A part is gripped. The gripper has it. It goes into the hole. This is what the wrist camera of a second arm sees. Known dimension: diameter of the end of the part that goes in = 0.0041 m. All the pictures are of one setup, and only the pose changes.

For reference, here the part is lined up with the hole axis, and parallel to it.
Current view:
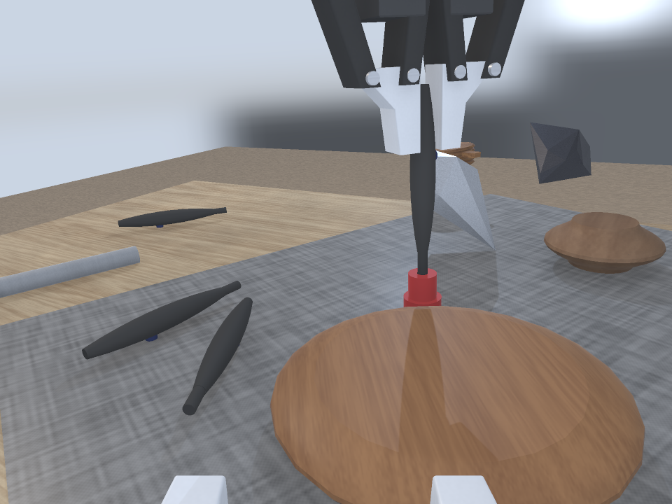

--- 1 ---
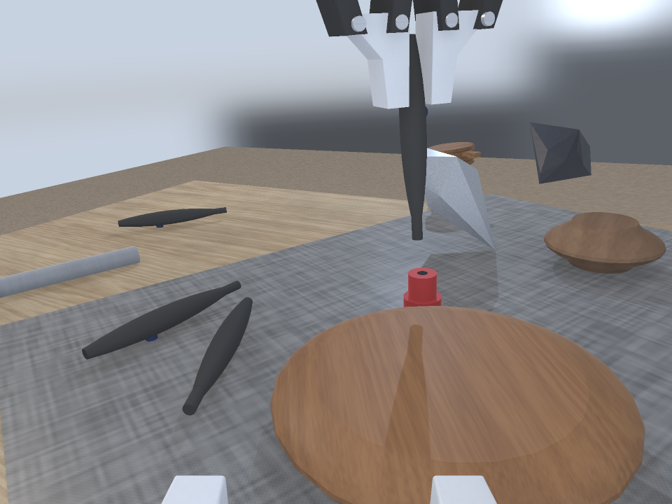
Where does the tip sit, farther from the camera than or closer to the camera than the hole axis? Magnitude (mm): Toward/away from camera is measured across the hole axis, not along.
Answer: 7.3 mm closer
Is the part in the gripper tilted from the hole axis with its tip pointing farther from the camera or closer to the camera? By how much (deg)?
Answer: 4.5 deg closer
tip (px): [417, 239]
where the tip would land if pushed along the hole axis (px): [417, 280]

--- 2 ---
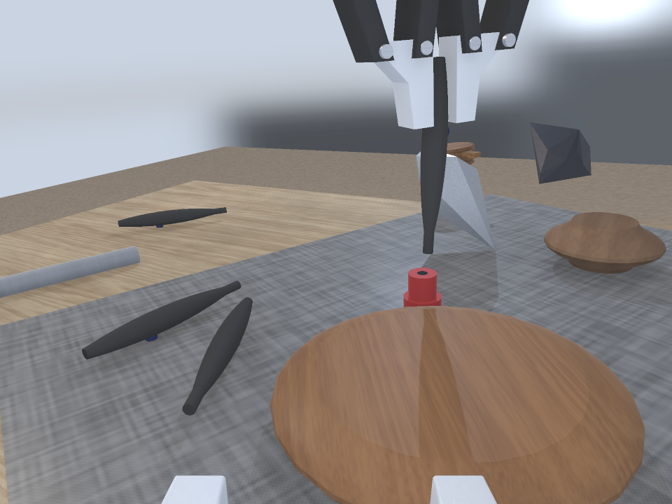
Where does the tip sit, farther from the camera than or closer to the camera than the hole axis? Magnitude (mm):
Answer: 1.9 mm closer
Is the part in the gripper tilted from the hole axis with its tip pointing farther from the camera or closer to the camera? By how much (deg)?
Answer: 6.7 deg closer
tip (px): [427, 252]
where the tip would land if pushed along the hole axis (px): [427, 274]

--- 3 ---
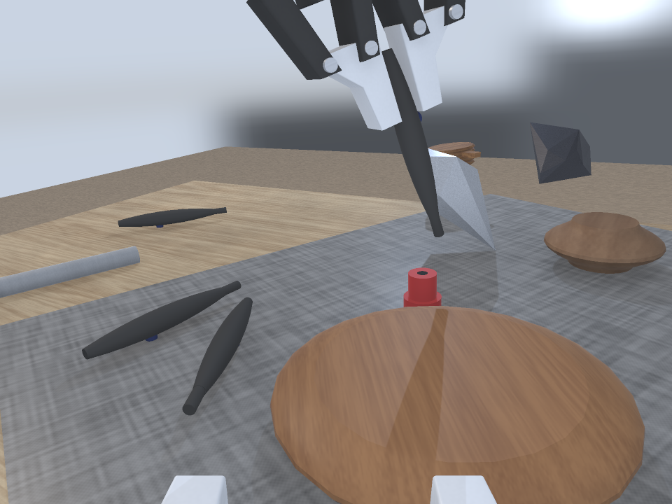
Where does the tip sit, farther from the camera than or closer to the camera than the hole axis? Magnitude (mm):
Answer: 2.9 mm farther
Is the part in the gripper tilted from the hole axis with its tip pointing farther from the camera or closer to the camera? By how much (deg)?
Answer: 8.7 deg farther
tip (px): [439, 234]
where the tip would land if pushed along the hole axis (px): [438, 270]

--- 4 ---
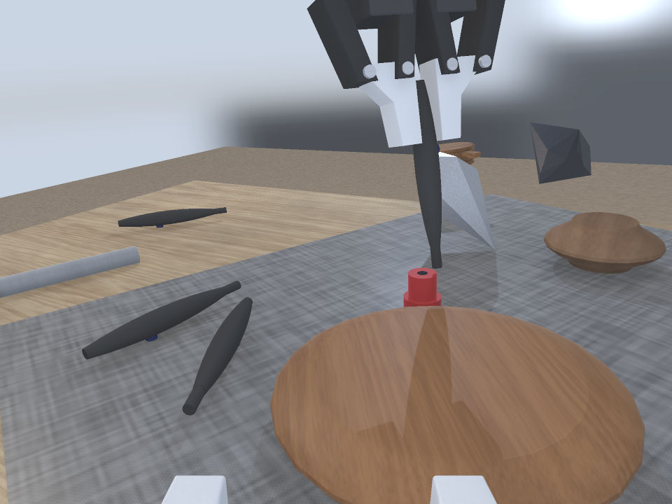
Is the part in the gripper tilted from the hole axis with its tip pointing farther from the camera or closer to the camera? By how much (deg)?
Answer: 8.0 deg closer
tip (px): [437, 267]
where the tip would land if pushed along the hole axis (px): [437, 272]

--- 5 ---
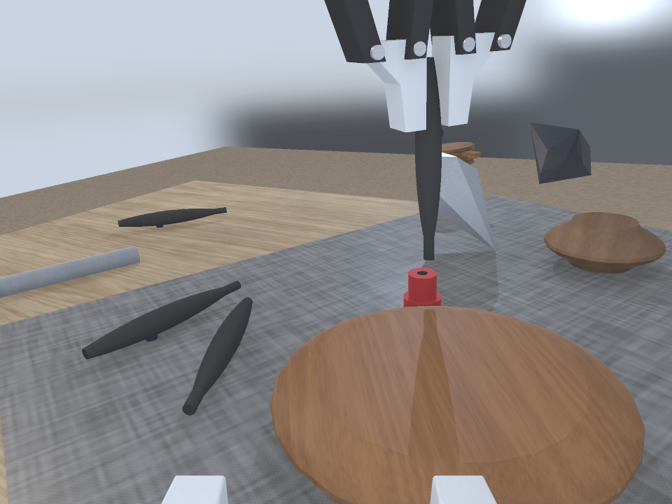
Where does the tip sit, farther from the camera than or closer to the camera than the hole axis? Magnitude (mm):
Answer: 9.0 mm closer
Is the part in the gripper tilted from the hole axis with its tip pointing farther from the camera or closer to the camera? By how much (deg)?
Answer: 7.1 deg closer
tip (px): [429, 259]
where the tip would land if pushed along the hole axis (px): [428, 281]

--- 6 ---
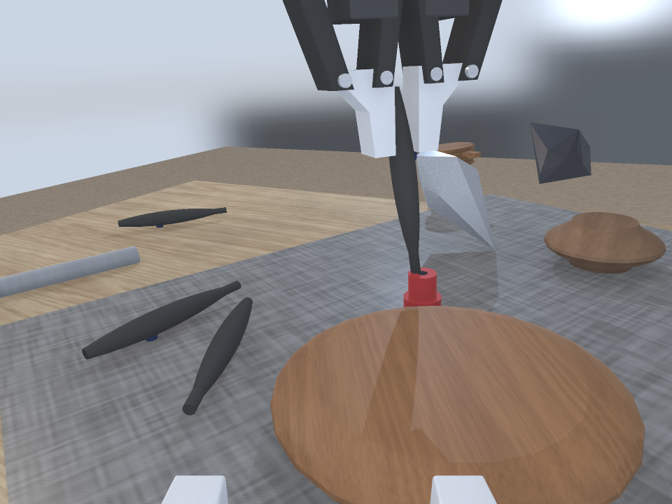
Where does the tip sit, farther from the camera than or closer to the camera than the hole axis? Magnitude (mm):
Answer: 0.7 mm farther
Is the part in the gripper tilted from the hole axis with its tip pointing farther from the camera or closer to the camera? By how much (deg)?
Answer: 4.2 deg farther
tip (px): [415, 271]
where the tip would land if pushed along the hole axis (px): [415, 272]

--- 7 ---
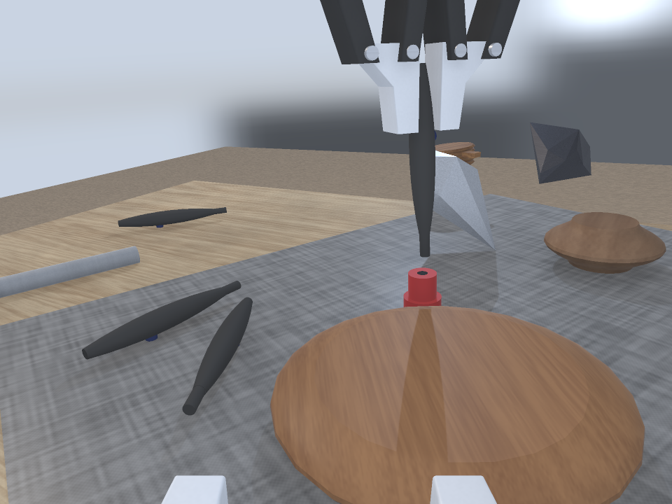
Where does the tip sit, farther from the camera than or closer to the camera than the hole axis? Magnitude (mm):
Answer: 0.8 mm farther
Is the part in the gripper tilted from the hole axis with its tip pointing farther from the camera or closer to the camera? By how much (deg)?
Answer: 1.1 deg farther
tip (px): [425, 255]
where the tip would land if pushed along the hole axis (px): [424, 272]
